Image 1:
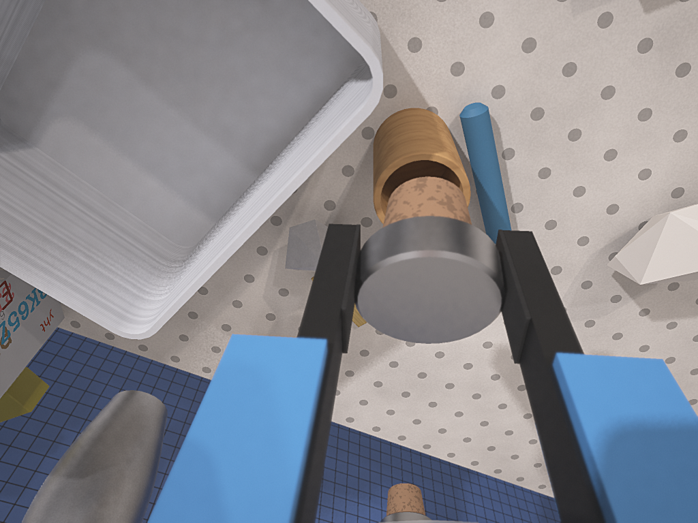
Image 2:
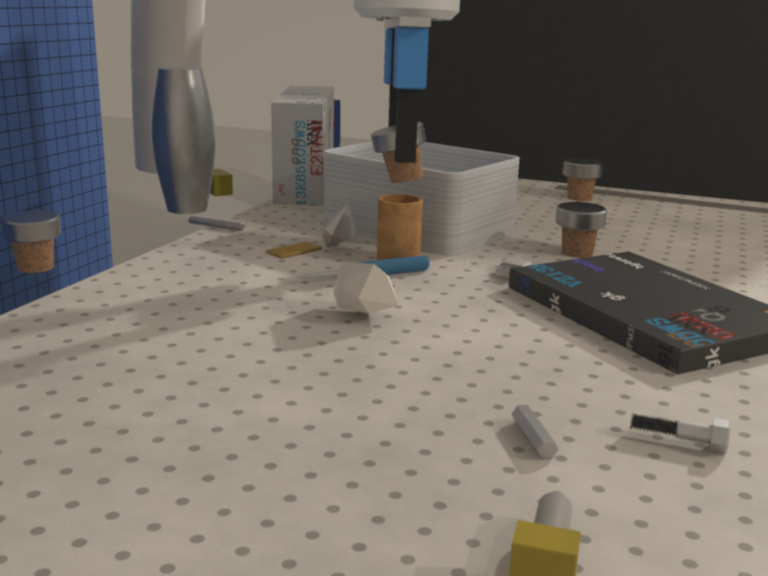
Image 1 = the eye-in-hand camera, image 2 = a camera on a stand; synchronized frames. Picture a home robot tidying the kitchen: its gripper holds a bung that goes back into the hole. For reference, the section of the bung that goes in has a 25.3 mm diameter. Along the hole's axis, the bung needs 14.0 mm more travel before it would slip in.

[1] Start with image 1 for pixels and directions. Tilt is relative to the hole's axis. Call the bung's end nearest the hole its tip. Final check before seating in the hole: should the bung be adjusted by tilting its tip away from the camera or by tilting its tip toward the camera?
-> It should be adjusted by tilting its tip 12° away from the camera.

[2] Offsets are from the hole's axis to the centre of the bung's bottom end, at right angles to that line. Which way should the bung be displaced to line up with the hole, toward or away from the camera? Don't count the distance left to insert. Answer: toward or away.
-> away

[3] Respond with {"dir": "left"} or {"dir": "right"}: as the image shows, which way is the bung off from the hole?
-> {"dir": "right"}

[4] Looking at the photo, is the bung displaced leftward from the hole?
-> No

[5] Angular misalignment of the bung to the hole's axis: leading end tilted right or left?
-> Right

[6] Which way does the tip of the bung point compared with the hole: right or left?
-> Right
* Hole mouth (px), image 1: (421, 198)
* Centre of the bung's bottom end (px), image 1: (426, 208)
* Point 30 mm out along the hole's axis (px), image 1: (431, 250)
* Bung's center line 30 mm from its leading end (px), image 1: (427, 289)
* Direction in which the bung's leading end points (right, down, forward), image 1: [0.09, -0.75, 0.66]
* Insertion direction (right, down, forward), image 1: [0.04, -0.57, 0.82]
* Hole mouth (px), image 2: (400, 198)
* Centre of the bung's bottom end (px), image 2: (407, 178)
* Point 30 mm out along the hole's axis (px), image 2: (401, 154)
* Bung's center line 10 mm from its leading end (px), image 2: (404, 163)
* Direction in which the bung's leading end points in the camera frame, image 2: [0.22, 0.94, 0.28]
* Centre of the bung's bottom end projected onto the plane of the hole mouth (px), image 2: (406, 198)
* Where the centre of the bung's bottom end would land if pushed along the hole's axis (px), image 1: (422, 186)
